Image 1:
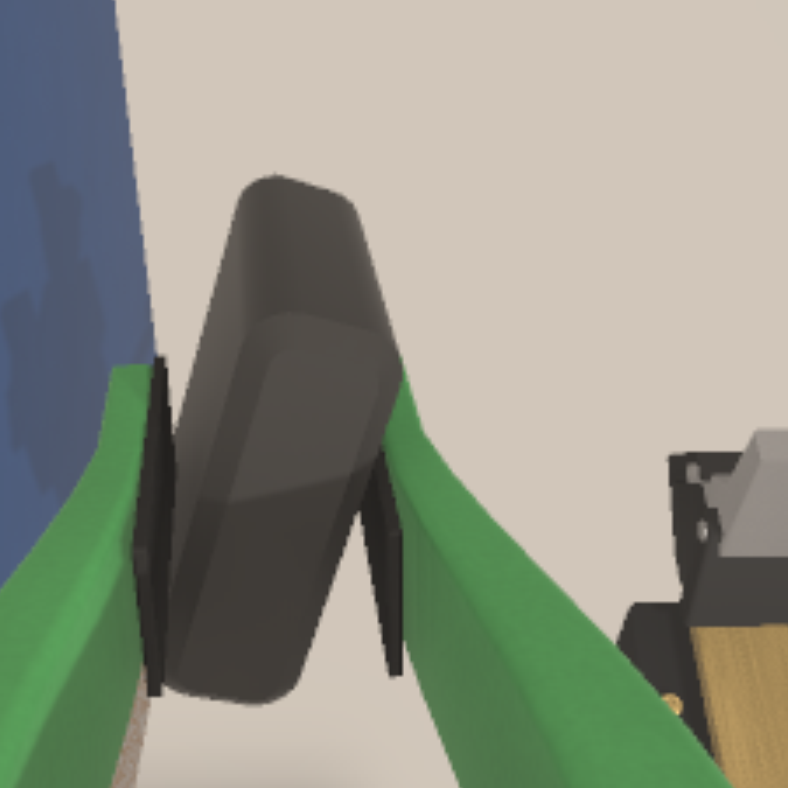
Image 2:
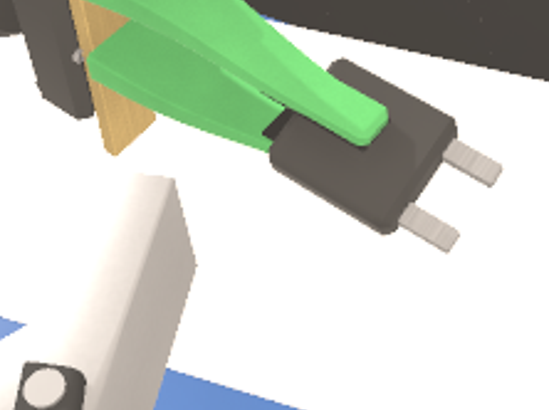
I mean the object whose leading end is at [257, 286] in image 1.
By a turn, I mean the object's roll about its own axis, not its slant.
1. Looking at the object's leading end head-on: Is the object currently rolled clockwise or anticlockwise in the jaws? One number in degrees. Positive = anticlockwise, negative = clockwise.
18
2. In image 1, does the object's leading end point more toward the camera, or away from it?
Away
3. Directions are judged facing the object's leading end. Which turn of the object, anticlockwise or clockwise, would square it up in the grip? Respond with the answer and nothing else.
Clockwise
